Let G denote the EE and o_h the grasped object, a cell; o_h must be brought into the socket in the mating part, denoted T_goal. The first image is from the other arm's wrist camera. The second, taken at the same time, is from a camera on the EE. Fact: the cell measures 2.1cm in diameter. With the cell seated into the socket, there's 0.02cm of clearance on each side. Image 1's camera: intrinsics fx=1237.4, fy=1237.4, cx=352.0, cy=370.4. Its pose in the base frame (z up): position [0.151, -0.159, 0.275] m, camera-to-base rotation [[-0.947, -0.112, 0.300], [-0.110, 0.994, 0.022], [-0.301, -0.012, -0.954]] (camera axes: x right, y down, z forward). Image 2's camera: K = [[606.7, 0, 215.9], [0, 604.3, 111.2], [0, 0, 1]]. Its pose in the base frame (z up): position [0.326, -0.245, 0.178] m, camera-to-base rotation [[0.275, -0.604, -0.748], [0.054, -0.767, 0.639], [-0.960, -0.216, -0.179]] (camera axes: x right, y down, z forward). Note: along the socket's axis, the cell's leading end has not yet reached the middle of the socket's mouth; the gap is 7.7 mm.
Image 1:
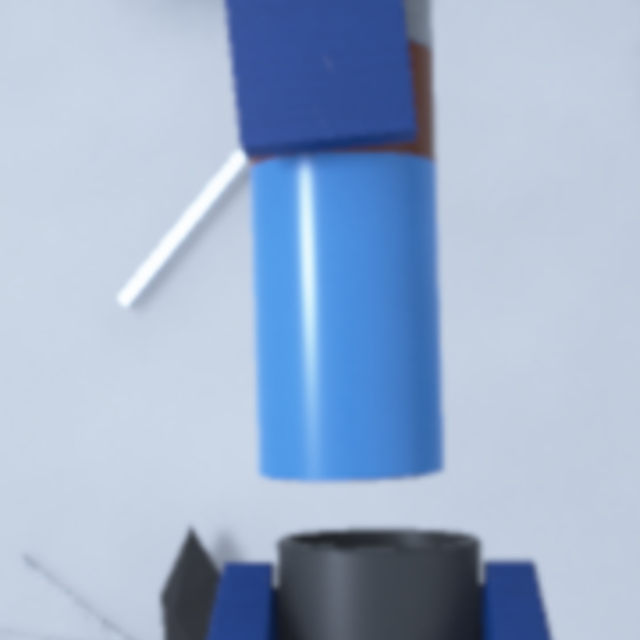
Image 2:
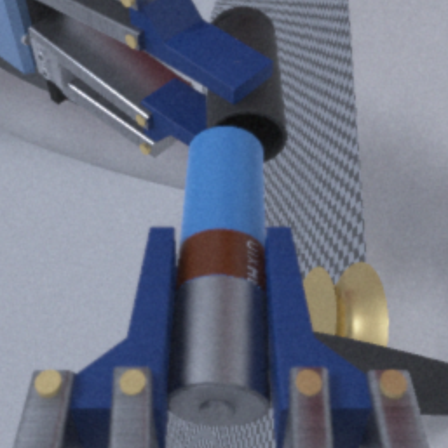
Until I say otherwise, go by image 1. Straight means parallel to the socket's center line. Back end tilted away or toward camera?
toward

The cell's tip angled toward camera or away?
away

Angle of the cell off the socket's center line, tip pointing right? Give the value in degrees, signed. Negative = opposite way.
1

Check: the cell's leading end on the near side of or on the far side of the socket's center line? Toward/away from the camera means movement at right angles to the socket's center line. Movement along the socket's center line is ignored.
Near side
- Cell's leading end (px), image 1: [351, 474]
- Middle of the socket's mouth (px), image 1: [378, 537]
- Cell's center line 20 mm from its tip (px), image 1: [346, 296]
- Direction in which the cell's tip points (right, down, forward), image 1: [0.03, 1.00, 0.00]
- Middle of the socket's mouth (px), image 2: [246, 139]
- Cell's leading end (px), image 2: [225, 152]
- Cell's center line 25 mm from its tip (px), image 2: [223, 223]
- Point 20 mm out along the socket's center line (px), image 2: [249, 192]
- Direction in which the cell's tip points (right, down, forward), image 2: [0.04, -0.67, 0.74]
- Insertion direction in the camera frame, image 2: [0.00, -0.69, 0.73]
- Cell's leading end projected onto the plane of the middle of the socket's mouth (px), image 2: [225, 132]
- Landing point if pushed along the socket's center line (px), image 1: [352, 543]
